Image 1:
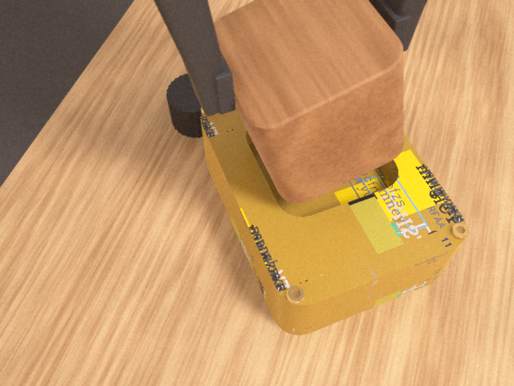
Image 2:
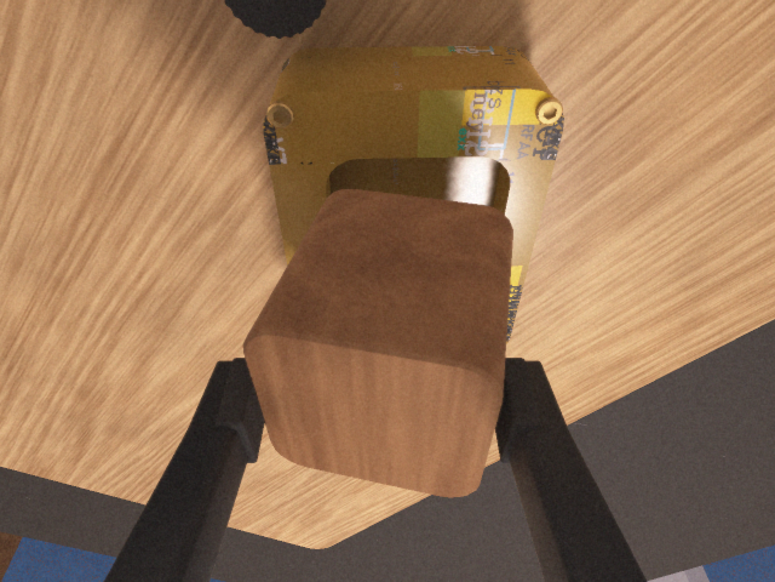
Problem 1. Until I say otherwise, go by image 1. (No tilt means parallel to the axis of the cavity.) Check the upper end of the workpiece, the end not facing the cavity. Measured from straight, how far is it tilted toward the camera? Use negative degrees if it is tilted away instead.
8°

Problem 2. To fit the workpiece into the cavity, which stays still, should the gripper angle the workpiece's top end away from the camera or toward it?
Angle the top end 8 degrees away from the camera.

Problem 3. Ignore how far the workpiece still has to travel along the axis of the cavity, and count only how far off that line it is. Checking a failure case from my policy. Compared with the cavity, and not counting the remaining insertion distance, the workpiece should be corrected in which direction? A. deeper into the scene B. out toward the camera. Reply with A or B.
A

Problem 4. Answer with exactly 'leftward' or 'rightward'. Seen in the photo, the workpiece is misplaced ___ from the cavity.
leftward

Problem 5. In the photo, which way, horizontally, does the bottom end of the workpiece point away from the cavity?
Right

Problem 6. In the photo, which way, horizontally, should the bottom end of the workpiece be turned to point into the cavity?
Left

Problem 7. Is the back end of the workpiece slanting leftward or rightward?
It slants leftward.
